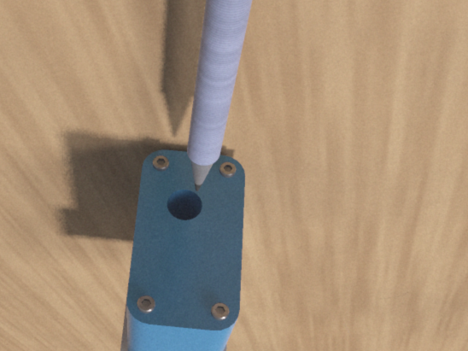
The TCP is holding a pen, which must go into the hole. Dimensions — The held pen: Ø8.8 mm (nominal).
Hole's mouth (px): [184, 204]
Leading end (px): [197, 189]
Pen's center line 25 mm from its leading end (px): [205, 137]
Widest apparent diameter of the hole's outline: 35 px
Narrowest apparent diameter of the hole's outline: 30 px
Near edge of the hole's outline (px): [182, 219]
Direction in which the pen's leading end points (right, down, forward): [-0.03, 0.40, 0.92]
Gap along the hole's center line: 3.2 mm
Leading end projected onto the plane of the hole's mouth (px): [196, 195]
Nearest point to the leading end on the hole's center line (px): [185, 199]
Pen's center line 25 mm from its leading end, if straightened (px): [206, 138]
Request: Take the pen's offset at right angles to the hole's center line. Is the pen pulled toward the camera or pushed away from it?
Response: pushed
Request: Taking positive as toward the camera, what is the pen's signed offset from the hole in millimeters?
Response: -3.6 mm
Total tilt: 0 deg
